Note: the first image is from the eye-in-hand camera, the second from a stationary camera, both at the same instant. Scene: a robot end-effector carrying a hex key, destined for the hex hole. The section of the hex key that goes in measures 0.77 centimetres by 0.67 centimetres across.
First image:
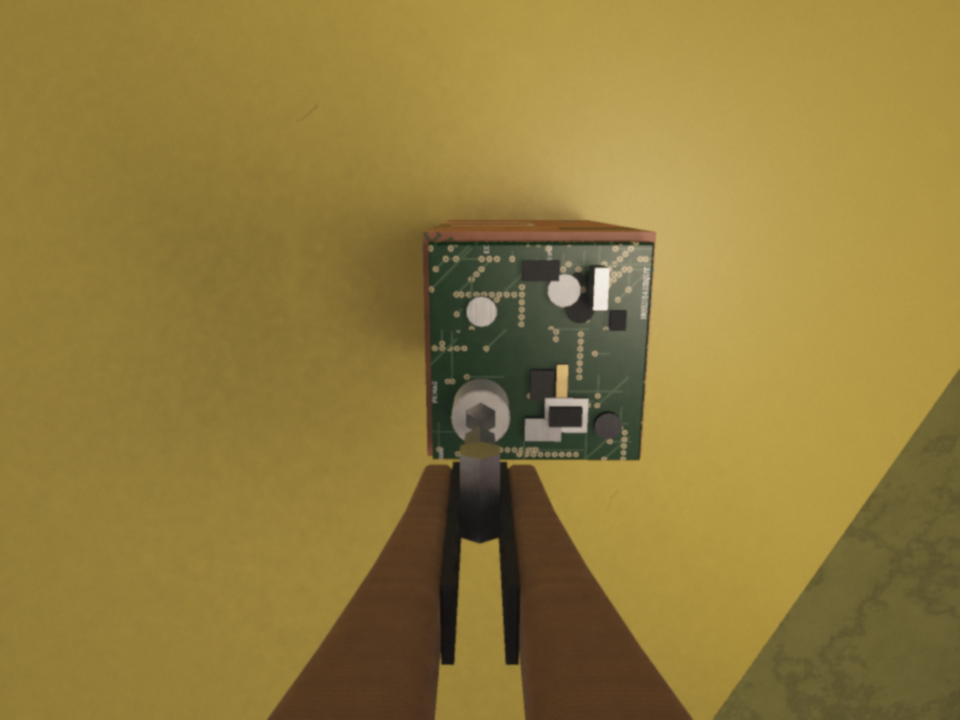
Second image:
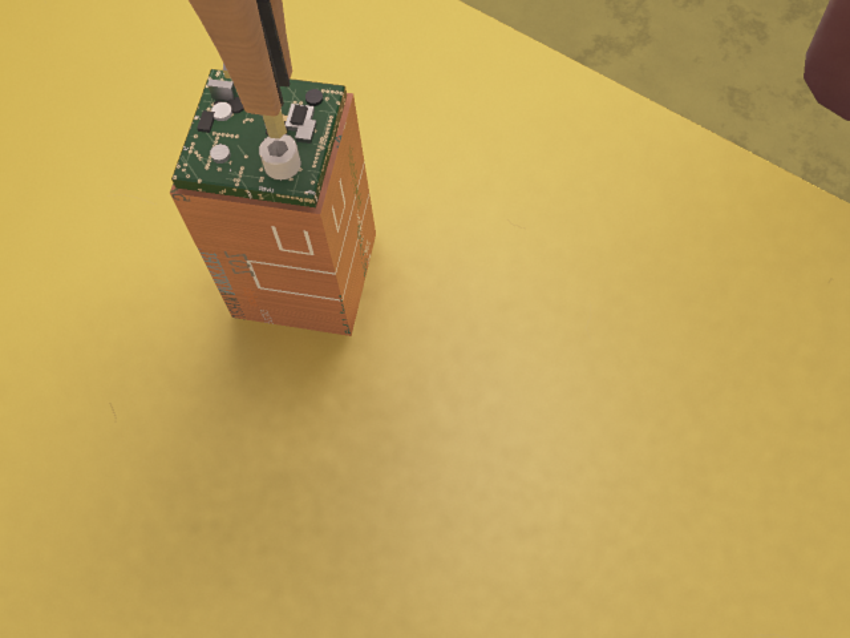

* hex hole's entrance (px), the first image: [480, 418]
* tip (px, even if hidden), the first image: [479, 441]
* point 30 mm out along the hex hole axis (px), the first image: [478, 471]
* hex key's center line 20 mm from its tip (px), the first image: [479, 480]
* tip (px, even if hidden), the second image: [276, 131]
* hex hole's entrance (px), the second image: [277, 148]
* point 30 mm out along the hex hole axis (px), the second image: [262, 96]
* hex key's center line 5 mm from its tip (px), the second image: [274, 123]
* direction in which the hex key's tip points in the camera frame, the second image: [0.04, 0.45, 0.89]
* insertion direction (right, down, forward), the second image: [0.04, 0.44, 0.90]
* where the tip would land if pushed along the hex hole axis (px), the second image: [281, 149]
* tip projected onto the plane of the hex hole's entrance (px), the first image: [480, 425]
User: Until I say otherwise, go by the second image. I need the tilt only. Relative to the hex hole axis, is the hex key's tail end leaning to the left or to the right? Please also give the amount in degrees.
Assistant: 0 deg
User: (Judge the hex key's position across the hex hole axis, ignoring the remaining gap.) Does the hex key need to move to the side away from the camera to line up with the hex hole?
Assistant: Yes
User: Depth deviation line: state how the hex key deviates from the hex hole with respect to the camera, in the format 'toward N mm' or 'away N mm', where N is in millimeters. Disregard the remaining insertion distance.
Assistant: toward 0.8 mm
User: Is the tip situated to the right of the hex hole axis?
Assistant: yes
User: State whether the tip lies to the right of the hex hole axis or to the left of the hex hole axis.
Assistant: right
